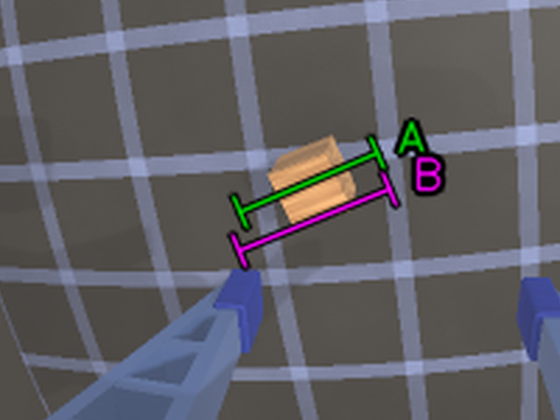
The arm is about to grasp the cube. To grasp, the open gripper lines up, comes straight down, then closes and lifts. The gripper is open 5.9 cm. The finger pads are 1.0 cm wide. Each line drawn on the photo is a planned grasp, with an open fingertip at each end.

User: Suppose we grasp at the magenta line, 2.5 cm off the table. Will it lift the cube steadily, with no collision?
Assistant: No
